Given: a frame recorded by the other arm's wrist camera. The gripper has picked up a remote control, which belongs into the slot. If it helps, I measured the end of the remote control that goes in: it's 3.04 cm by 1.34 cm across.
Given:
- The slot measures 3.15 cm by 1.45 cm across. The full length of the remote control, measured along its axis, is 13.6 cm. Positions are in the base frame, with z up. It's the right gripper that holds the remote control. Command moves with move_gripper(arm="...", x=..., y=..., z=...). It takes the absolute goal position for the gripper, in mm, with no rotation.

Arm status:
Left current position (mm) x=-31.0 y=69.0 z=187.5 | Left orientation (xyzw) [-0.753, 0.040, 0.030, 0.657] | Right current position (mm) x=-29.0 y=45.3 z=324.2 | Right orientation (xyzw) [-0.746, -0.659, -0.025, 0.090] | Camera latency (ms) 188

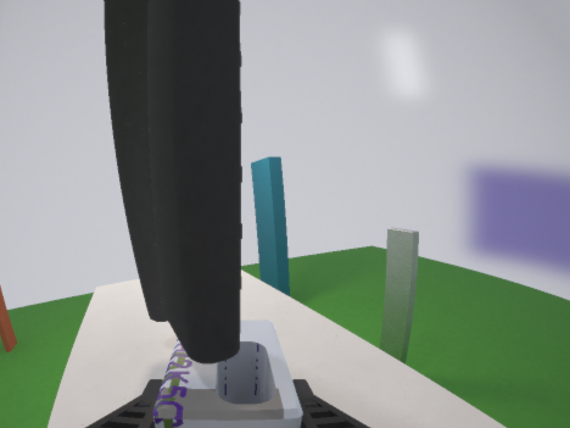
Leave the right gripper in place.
move_gripper(arm="right", x=-29.0, y=45.3, z=324.2)
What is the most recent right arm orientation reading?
[-0.746, -0.659, -0.025, 0.090]
